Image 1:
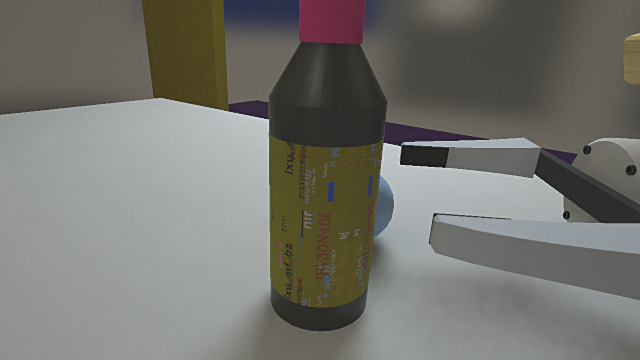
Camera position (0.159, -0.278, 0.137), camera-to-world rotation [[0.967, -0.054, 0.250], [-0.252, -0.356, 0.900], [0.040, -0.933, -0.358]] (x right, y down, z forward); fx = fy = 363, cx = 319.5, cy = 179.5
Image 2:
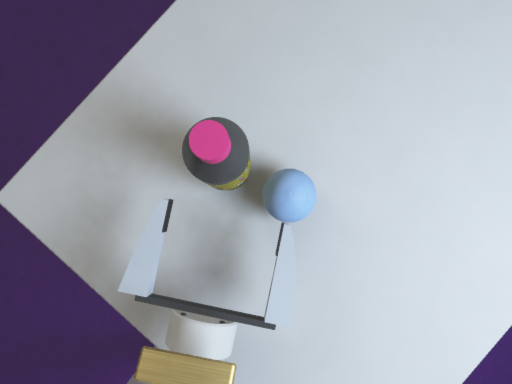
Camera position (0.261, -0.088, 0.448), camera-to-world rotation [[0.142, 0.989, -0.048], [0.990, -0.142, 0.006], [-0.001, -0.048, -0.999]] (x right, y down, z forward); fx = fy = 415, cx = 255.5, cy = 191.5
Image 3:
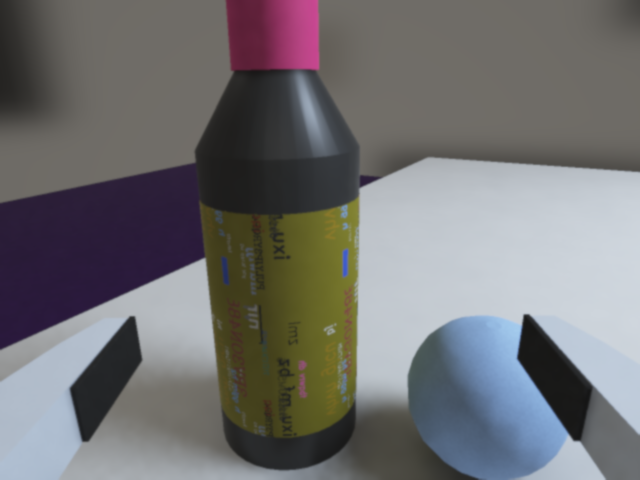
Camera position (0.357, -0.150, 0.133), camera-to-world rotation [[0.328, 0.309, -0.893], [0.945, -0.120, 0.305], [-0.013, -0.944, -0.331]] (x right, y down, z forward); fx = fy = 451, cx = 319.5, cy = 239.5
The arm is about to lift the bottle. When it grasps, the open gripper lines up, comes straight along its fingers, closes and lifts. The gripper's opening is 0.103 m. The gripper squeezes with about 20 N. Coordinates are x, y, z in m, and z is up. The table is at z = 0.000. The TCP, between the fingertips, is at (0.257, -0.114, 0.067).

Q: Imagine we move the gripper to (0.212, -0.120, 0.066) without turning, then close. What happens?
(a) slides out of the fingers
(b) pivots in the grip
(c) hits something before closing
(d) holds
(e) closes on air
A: d
